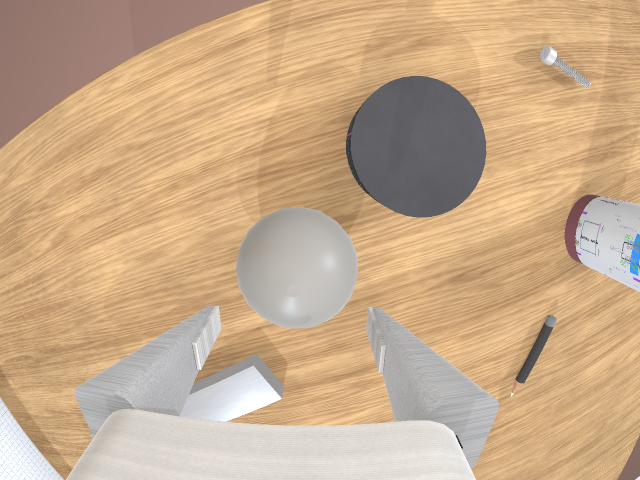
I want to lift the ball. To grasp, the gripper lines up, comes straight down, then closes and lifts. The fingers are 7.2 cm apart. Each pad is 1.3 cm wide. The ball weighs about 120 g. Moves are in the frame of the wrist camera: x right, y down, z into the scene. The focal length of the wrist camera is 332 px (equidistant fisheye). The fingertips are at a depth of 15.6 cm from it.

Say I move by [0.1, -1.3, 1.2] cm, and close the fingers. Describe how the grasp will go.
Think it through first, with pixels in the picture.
Open fingertips: [227, 287] and [365, 288]
Their height above the table: 6.5 cm
Way in: clear.
The fingers overlap it by 0.7 cm from their tips.
They meet a corner or a slope.
That's too steep for friction to hold.
Answer: It slips out of the fingers as they lift.

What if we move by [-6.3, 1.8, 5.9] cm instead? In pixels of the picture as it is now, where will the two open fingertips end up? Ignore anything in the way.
[164, 319] and [261, 323]

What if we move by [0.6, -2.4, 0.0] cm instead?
[231, 270] and [380, 270]

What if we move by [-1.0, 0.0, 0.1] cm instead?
[202, 316] and [346, 318]

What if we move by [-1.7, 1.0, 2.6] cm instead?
[206, 321] and [330, 324]
